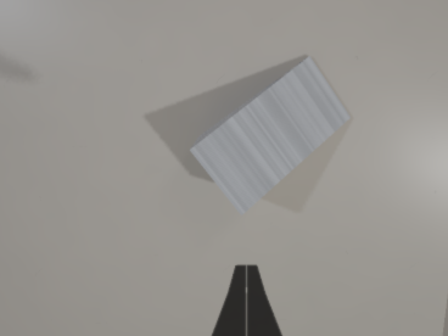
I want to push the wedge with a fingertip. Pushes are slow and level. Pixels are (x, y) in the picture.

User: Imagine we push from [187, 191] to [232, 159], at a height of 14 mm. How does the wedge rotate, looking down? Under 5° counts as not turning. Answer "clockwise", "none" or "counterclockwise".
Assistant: none
